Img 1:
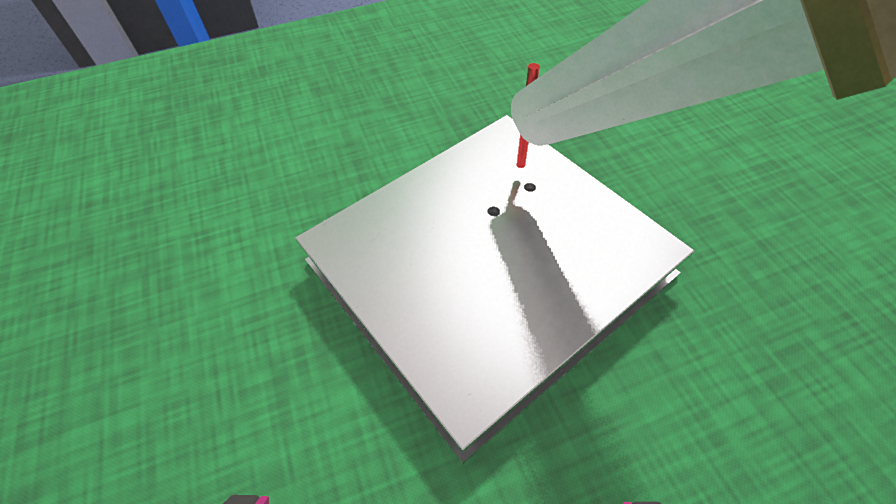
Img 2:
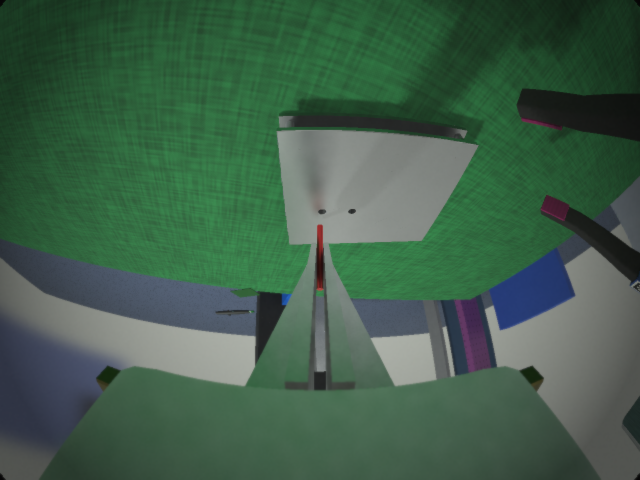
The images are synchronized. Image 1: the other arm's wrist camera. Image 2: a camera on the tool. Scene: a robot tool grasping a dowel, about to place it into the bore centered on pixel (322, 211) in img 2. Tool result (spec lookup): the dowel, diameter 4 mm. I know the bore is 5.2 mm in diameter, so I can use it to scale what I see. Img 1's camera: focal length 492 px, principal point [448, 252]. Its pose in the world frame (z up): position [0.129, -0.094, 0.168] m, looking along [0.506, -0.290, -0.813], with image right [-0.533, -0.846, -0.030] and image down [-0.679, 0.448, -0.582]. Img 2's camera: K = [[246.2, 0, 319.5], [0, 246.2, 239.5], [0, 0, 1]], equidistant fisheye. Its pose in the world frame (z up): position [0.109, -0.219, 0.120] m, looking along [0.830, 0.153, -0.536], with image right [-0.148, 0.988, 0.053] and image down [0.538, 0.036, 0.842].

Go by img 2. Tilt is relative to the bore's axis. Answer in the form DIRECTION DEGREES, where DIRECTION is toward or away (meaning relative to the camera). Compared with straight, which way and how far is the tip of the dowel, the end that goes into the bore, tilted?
toward 2
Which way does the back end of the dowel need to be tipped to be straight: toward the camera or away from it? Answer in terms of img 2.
The back end needs to be tipped toward the camera.
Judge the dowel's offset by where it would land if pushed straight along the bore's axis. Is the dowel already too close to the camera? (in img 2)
No
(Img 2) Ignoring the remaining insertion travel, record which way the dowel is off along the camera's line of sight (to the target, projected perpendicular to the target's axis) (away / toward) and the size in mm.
Away, 8 mm
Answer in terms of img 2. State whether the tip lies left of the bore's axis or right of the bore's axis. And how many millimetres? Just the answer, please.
Left, 2 mm
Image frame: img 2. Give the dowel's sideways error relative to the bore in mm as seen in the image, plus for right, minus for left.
-2 mm
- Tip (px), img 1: [520, 165]
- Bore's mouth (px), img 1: [529, 187]
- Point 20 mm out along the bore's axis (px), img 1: [535, 150]
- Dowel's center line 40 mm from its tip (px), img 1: [532, 76]
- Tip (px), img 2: [319, 225]
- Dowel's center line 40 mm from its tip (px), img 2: [319, 282]
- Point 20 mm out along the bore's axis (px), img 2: [324, 237]
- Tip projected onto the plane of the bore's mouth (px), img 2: [319, 219]
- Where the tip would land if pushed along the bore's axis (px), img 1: [519, 175]
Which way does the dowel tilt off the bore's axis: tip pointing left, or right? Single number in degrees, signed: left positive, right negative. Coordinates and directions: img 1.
0
